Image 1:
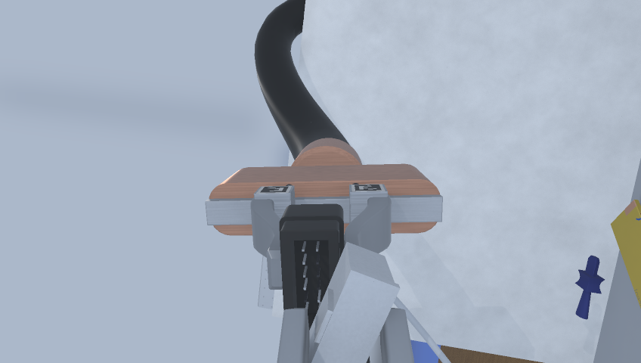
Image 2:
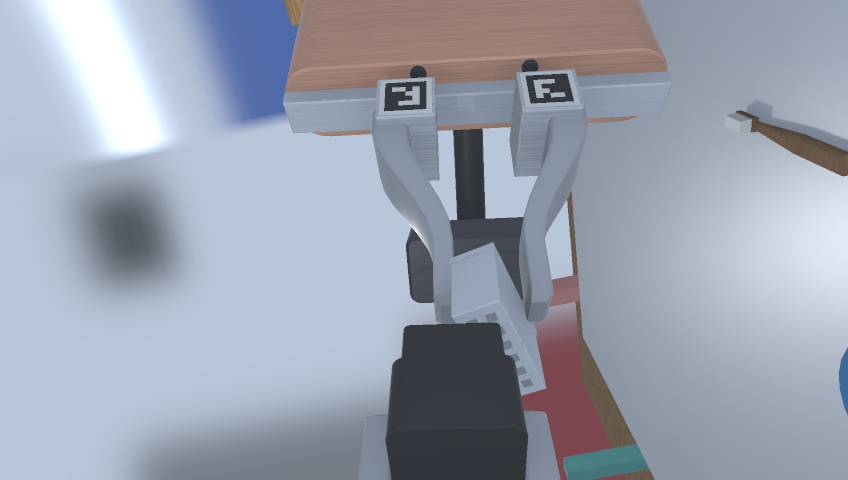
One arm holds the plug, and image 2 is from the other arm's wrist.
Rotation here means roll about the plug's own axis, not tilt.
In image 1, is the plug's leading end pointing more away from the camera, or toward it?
away
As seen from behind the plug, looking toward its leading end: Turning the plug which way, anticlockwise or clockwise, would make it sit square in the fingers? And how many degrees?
anticlockwise, 23°
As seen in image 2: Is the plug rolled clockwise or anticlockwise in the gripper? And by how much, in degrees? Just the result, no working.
anticlockwise, 23°
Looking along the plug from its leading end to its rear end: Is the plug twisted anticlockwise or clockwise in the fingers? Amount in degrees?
anticlockwise, 23°
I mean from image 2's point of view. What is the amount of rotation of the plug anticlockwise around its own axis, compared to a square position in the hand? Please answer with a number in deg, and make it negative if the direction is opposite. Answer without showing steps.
23
